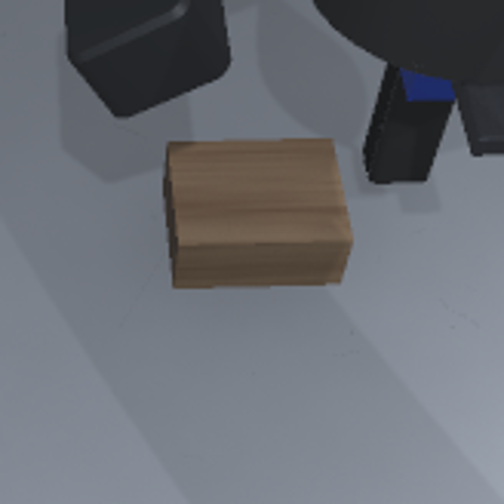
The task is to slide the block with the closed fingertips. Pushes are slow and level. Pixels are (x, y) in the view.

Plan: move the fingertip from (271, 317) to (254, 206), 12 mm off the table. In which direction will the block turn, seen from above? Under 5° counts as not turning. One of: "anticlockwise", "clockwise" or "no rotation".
no rotation
